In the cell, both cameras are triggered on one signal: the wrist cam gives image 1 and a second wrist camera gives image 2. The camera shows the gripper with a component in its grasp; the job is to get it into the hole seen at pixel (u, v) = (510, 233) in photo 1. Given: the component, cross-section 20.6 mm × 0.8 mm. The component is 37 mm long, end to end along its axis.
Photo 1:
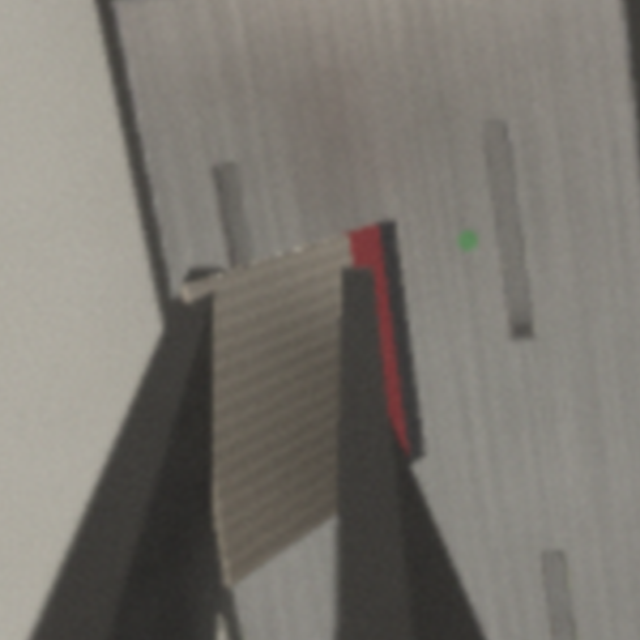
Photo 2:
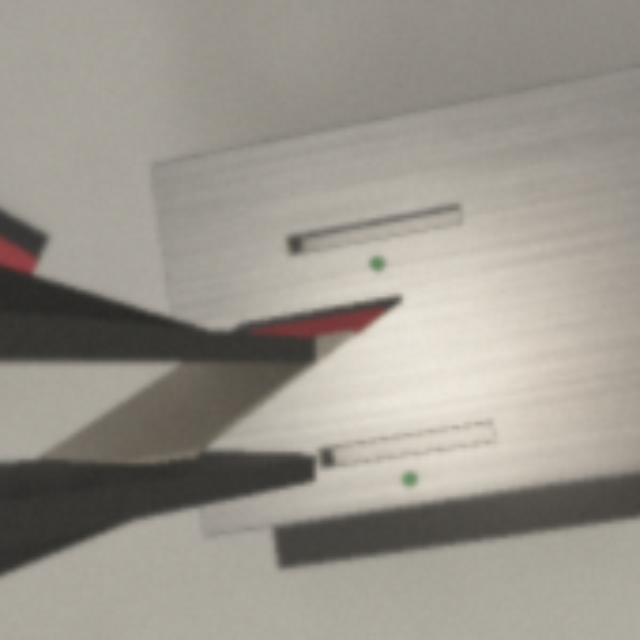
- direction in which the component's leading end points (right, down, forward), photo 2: [0.33, -0.39, 0.86]
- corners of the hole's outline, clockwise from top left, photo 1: (484, 125), (506, 122), (534, 336), (513, 339)
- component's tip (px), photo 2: (320, 312)
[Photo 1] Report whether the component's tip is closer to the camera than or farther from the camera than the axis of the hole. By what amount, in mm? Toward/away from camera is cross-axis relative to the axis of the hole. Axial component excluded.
farther, 0.6 mm
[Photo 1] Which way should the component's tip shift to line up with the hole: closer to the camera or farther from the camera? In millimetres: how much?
closer, 0.6 mm
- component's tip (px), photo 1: (406, 338)
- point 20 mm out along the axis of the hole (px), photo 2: (302, 212)
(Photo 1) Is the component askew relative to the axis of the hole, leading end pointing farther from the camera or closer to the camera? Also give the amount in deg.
farther, 14°
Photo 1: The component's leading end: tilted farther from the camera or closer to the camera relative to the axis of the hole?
farther
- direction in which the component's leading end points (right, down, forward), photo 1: [0.39, -0.18, 0.91]
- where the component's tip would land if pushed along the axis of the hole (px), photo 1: (398, 261)
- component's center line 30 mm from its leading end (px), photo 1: (254, 413)
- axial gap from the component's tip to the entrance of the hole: 21.8 mm
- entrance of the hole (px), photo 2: (373, 229)
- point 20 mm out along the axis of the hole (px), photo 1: (530, 299)
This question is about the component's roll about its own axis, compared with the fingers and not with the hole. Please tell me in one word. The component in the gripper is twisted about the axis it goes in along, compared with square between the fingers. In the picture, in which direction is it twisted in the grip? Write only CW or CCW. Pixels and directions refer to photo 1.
CCW
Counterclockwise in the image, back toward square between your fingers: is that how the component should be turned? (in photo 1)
No
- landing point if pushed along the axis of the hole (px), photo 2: (395, 319)
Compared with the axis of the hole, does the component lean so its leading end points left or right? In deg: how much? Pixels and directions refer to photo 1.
right, 21°
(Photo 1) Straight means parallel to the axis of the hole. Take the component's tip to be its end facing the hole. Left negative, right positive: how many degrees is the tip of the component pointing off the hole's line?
21°
